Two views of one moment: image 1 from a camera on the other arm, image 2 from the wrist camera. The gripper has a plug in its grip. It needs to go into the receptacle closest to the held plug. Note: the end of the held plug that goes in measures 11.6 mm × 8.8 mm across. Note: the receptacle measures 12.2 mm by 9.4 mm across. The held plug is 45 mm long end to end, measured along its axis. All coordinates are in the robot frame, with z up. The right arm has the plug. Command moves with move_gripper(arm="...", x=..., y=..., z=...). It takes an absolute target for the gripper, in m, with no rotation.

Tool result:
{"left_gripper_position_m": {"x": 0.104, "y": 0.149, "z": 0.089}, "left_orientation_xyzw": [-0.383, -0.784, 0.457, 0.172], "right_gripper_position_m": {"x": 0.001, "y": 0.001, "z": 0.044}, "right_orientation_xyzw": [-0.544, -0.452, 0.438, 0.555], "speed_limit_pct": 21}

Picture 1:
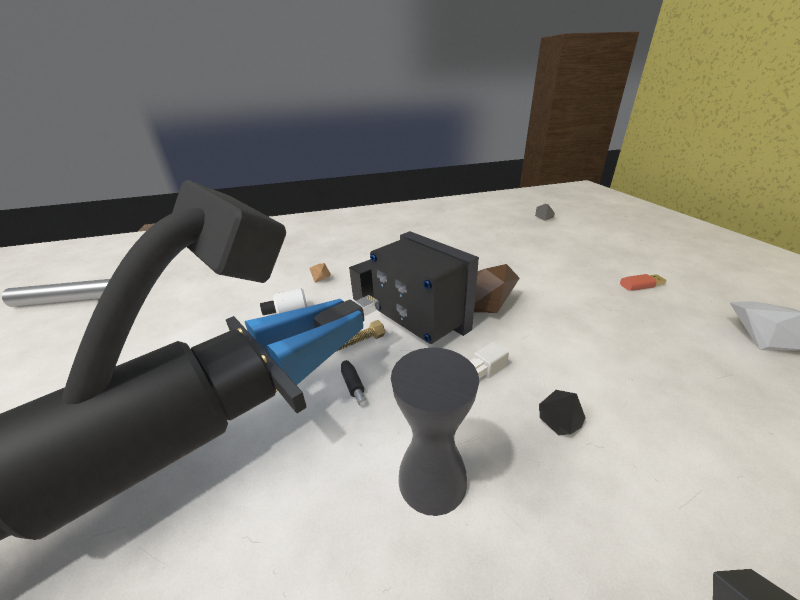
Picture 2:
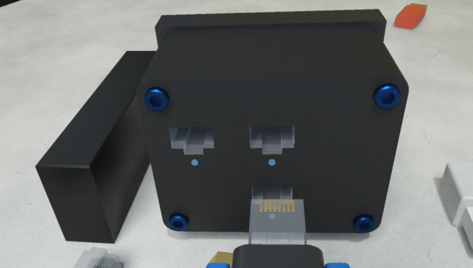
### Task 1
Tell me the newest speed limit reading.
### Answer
21%

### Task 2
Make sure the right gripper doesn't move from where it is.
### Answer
move_gripper(arm="right", x=0.001, y=0.001, z=0.044)
